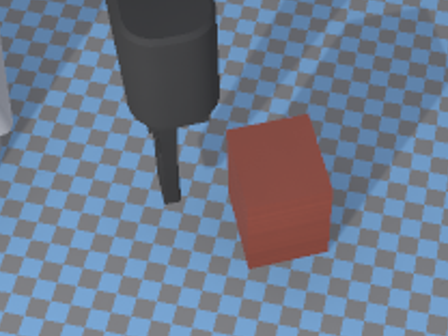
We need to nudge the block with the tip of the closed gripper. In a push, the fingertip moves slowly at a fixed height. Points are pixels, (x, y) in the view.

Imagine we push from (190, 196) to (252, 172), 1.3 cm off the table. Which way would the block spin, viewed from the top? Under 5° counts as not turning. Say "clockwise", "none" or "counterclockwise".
clockwise

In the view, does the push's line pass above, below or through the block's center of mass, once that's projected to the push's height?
Above it

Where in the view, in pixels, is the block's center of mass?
(278, 192)
